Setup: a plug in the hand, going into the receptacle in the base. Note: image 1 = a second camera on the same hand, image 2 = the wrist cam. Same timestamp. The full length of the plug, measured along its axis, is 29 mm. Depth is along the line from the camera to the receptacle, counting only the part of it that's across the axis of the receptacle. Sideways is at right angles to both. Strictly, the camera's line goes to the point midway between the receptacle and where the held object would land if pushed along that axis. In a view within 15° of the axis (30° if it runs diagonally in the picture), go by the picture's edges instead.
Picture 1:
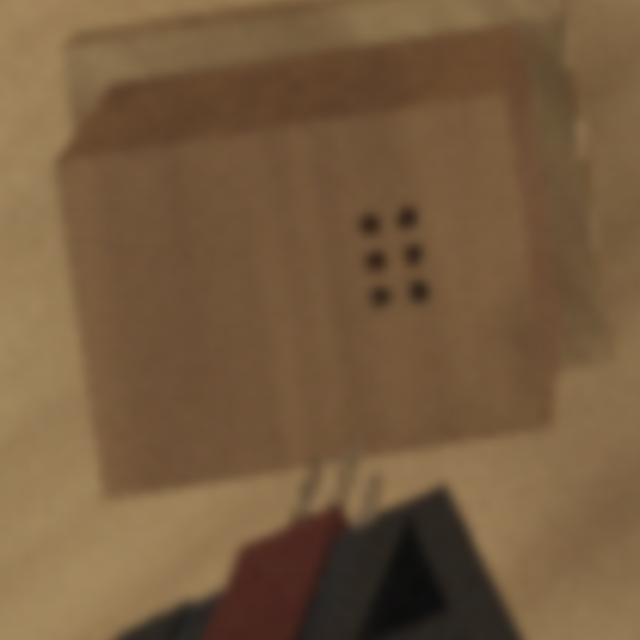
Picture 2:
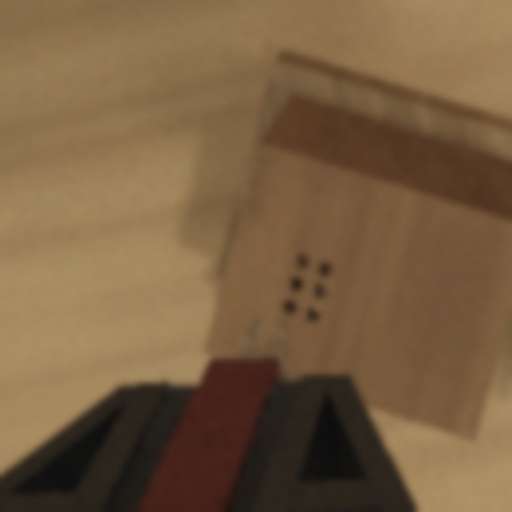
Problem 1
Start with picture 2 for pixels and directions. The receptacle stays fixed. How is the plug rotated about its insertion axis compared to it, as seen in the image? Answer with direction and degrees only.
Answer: counterclockwise 18 degrees
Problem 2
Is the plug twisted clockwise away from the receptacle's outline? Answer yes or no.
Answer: No
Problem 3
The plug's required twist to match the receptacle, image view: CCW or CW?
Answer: CW
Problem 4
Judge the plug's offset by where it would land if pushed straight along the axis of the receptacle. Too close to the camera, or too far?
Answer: Too close.
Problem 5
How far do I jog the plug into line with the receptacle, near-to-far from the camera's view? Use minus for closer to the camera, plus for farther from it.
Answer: +4.7 mm
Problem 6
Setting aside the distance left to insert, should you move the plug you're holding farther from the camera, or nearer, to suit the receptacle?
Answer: Farther
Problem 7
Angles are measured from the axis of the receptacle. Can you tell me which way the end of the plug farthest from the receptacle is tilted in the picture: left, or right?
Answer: Right
